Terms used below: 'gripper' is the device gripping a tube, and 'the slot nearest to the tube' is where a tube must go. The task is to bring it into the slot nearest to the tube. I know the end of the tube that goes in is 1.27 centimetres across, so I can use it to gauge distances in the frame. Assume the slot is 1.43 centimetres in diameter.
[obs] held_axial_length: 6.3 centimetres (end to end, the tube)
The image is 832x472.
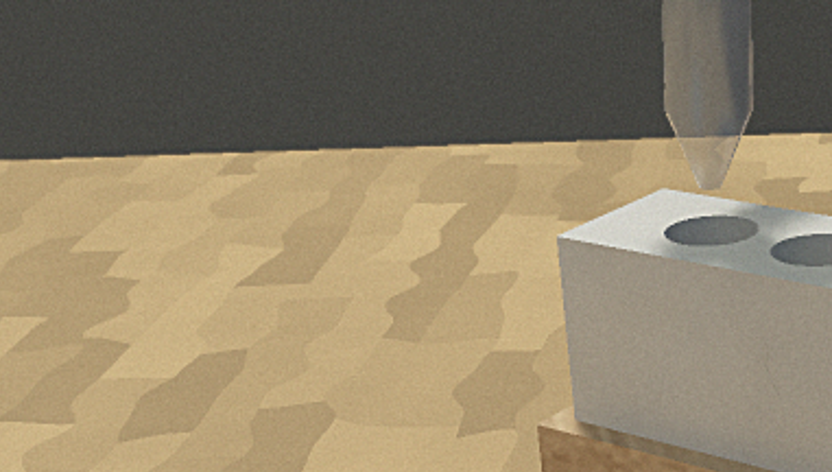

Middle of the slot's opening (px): (711, 230)
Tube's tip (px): (710, 187)
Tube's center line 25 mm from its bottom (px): (707, 14)
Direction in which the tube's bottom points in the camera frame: [0.01, 0.91, 0.42]
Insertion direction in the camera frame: [0.05, 0.89, 0.45]
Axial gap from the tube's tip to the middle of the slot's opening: 7 mm
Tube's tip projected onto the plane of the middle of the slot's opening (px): (712, 230)
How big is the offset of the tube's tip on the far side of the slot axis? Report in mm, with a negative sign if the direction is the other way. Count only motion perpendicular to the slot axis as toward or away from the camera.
0
